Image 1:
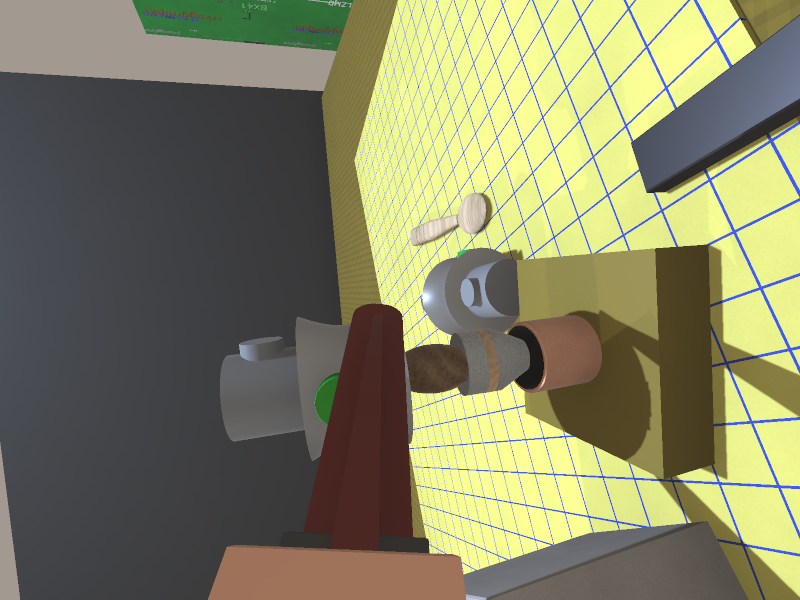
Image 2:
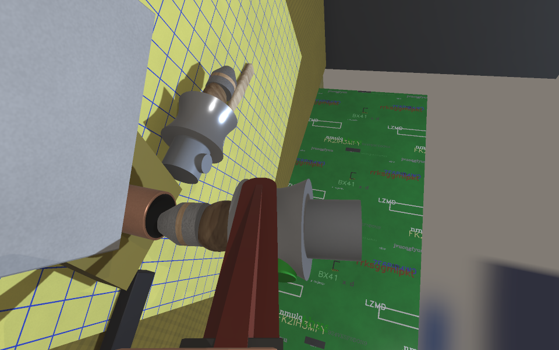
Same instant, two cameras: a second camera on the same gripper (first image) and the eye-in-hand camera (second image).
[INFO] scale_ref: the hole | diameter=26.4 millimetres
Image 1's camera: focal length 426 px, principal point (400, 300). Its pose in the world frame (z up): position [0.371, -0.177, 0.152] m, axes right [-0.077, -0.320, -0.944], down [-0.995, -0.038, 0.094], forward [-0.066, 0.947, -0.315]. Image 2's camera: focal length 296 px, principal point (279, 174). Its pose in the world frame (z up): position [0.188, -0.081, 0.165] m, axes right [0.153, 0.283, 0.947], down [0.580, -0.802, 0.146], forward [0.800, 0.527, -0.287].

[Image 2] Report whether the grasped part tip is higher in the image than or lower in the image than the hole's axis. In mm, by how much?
lower, 3.7 mm
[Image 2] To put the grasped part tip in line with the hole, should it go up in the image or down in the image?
up
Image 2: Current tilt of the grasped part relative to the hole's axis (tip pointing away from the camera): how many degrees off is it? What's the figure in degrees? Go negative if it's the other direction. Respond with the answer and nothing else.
-1.4
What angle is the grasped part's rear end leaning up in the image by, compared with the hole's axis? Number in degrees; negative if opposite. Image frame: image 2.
+9.3
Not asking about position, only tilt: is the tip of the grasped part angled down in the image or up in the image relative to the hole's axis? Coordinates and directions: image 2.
down
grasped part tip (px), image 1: (522, 354)
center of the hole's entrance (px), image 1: (523, 357)
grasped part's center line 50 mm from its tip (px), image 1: (400, 372)
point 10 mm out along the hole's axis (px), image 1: (502, 360)
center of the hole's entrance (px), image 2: (161, 215)
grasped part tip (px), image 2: (163, 222)
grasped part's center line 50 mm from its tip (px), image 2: (244, 225)
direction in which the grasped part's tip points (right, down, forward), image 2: [-0.97, 0.00, 0.22]
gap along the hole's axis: 2.3 mm
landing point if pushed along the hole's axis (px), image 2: (160, 222)
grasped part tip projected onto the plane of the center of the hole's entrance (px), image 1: (527, 354)
